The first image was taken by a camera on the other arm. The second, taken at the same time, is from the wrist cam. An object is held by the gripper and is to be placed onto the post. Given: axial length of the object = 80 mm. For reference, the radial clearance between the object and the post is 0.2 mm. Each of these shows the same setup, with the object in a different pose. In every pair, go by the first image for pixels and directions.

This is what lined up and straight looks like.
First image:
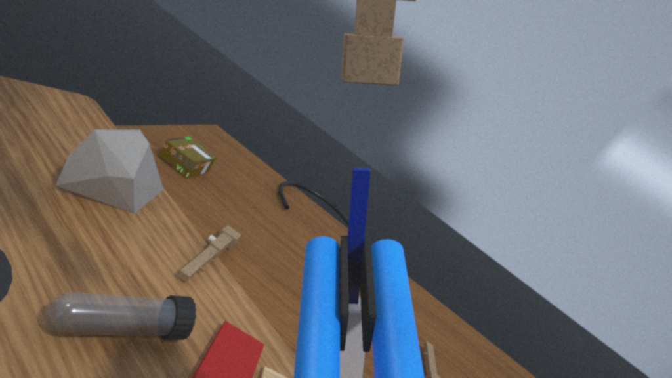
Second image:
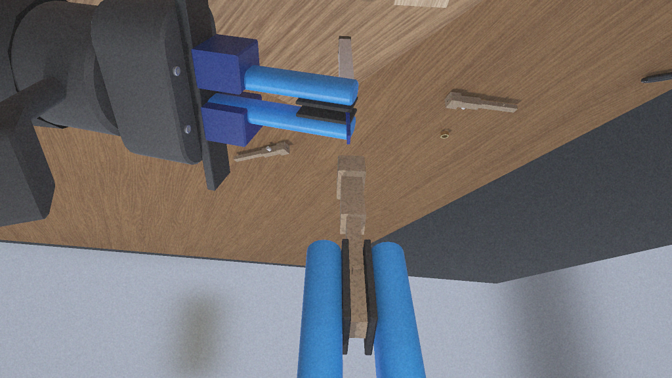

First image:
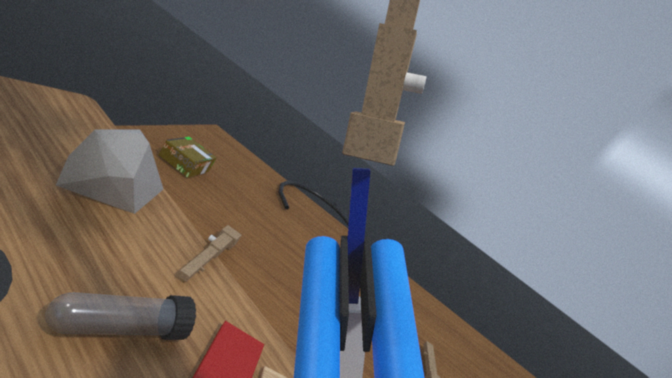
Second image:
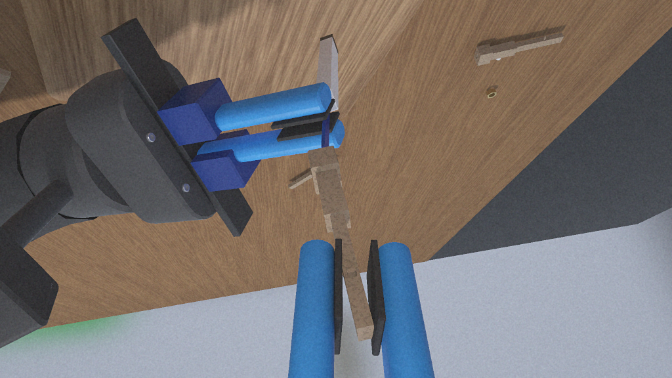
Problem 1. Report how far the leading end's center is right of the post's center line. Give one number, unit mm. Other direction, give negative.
2.1
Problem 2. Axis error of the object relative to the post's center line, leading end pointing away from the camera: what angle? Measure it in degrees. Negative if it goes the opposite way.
-9
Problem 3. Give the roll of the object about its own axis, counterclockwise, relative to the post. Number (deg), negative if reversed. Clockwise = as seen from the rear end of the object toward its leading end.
-12
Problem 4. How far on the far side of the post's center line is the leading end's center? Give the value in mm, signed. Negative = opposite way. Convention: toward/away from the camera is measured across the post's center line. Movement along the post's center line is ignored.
-1.4
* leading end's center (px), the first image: [369, 157]
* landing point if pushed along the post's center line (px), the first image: [368, 170]
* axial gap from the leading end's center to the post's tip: 4.1 mm

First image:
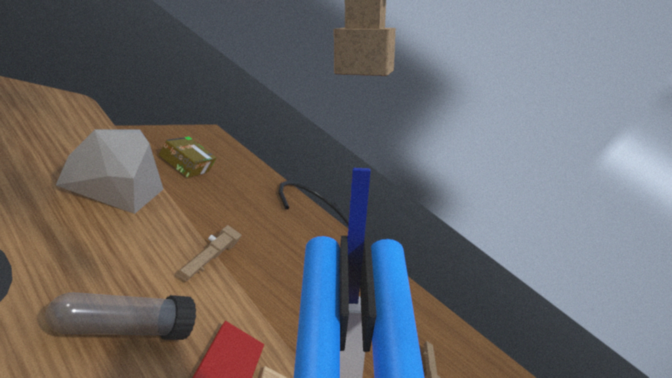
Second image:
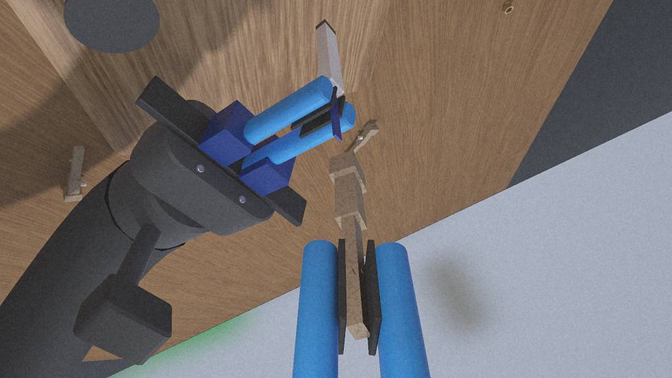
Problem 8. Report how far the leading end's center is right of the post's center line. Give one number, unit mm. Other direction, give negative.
-1.4
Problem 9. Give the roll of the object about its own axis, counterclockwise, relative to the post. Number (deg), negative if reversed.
-16
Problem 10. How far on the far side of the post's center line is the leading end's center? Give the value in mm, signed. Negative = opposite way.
3.9
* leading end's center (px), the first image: [364, 72]
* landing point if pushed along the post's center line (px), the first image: [357, 163]
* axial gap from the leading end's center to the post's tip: 27.0 mm
